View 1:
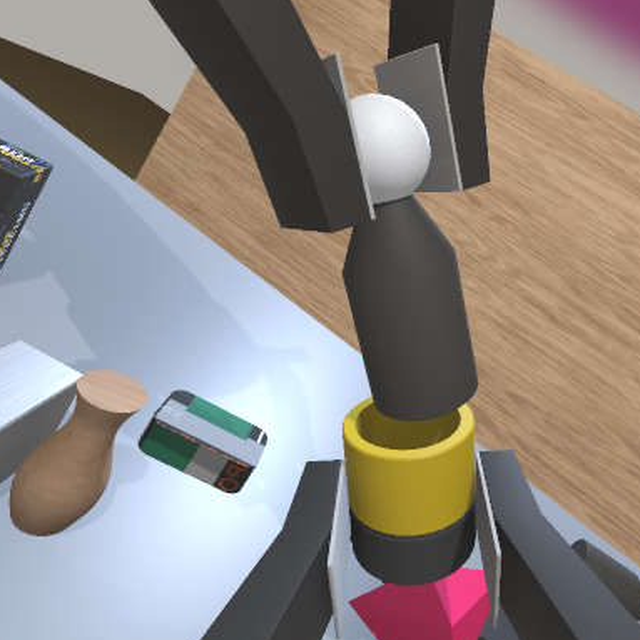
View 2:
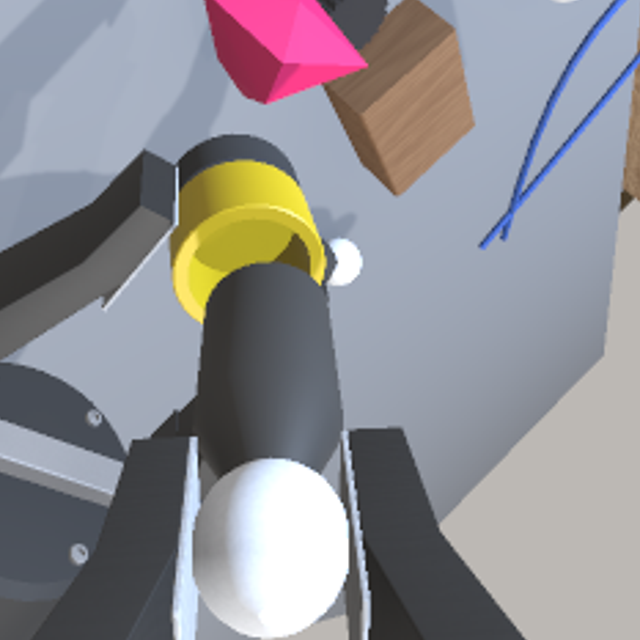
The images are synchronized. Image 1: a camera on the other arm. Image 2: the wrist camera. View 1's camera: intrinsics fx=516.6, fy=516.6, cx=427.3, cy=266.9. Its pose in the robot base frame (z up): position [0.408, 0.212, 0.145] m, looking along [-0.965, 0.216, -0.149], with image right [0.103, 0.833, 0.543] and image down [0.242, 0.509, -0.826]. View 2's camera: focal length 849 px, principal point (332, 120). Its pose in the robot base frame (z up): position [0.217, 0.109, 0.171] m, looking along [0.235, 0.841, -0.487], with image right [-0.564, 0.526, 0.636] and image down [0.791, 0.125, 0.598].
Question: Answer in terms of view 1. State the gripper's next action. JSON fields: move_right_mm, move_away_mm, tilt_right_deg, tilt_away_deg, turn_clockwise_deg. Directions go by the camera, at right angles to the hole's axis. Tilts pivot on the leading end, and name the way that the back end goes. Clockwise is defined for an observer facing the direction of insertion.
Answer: {"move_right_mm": -4.7, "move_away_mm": 2.4, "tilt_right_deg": 9, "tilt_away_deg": 2, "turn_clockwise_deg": 0}
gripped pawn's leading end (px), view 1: (426, 390)
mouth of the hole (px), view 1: (408, 419)
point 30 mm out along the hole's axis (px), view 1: (402, 303)
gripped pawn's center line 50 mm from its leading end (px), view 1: (382, 184)
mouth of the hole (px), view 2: (250, 272)
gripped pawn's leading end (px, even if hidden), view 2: (267, 314)
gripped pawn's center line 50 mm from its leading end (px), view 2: (270, 506)
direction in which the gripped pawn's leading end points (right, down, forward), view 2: [-0.08, -0.36, 0.93]
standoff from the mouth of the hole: 8.6 mm
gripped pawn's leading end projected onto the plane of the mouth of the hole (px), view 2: (261, 289)
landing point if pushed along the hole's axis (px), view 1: (427, 423)
